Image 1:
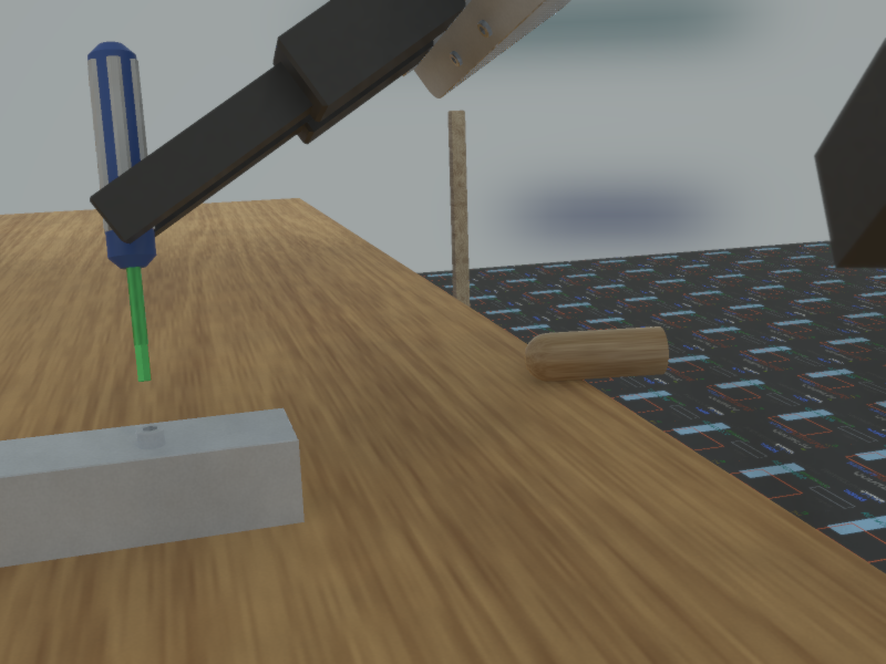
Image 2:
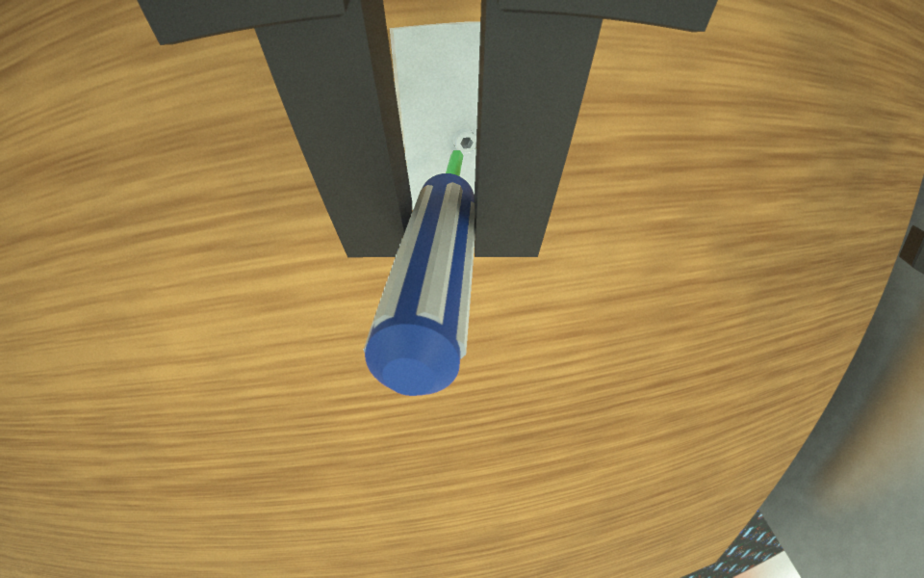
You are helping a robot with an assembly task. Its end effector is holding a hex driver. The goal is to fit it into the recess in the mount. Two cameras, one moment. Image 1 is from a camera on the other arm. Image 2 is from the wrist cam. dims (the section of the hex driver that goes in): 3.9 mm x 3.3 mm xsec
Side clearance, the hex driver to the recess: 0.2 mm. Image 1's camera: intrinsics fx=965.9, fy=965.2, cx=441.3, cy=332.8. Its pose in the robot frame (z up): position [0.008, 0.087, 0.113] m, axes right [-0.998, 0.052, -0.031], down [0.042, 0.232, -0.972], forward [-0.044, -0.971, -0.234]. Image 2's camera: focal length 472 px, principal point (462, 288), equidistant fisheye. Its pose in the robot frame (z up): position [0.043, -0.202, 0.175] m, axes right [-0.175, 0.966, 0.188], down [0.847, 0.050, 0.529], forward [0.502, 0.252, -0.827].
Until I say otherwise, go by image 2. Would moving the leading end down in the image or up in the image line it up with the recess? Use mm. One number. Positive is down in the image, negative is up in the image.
-0.4
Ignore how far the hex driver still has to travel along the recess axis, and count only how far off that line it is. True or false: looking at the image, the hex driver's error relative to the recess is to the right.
False
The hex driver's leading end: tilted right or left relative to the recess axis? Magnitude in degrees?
right, 14.2°
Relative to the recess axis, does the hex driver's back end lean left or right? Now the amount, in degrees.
left, 14.2°
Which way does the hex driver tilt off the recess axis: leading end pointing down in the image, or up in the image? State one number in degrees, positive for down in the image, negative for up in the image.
-0.9
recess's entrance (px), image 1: (149, 428)
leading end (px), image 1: (144, 381)
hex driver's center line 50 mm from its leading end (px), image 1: (126, 199)
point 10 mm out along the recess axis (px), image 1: (146, 393)
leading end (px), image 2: (457, 155)
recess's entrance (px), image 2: (466, 143)
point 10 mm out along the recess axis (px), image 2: (473, 151)
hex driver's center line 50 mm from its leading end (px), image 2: (440, 229)
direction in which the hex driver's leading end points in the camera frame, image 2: [0.06, -0.55, 0.83]
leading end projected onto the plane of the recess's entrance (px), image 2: (450, 145)
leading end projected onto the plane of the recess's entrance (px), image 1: (149, 422)
